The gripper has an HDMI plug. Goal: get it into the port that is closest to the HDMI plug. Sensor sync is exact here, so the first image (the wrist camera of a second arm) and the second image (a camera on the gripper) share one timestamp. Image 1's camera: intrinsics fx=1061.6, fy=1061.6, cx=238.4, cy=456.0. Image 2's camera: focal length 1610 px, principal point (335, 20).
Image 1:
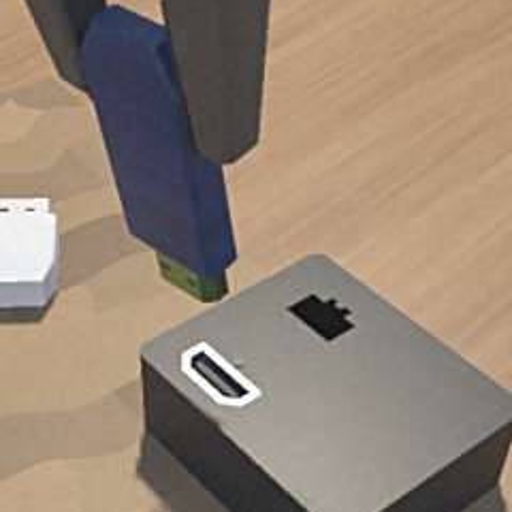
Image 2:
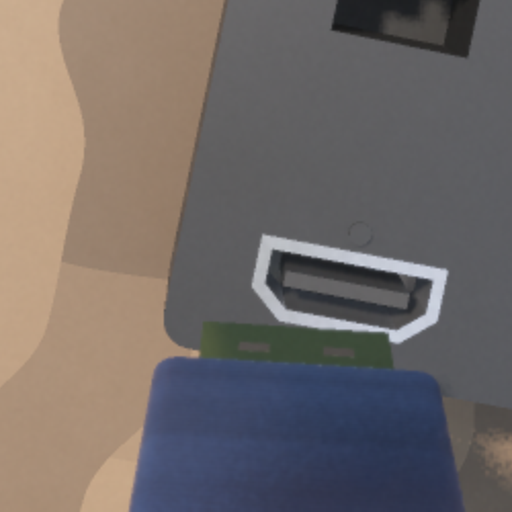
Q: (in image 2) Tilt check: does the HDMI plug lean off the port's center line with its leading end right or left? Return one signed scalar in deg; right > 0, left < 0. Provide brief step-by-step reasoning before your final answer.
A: Leading end at (293, 352)
20 mm back along its center line: (295, 487)
If it were straight, that would be at (309, 436)
The difference has a component of 13.8 px left
At about 15.71 px/mm, that's 13.8 / 15.71 = 0.9 mm
Its back end leans asin(0.9 / 20) = 3° that way, so its leading end points right
=> 3
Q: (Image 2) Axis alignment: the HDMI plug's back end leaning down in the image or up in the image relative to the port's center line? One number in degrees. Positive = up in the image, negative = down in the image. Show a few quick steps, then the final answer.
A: Leading end at (293, 352)
20 mm back along its center line: (295, 487)
If it were straight, that would be at (309, 436)
The difference has a component of 52.7 px down in the image
At about 15.44 px/mm, that's 52.7 / 15.44 = 3.4 mm
Its back end leans asin(3.4 / 20) = 10° that way, so its leading end points up in the image
=> -10
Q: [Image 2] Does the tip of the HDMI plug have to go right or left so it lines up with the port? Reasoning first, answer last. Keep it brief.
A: Leading end at (293, 352), port at (347, 292)
Gap along the axis ≈ 19.2 mm
Pushed straight in, it lands at (282, 295)
Its miss has a component of 64.4 px left
Scale that way ≈ 11.37 px/mm
Offset = 64.4 / 11.37 = 5.7 mm
=> right
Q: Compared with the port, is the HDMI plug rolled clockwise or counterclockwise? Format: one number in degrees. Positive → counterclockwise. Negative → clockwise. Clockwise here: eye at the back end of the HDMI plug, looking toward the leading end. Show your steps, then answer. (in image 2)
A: Across its leading end, its midline runs from (201, 347) to (385, 358)
Matched to the port, that would run from (203, 335) to (383, 370)
So it's rolled about 8° counterclockwise
=> 8
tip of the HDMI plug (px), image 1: (191, 283)
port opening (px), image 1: (216, 376)
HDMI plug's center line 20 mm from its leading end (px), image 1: (171, 195)
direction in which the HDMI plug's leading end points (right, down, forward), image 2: [-0.03, -0.23, 0.97]
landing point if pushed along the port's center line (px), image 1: (192, 363)
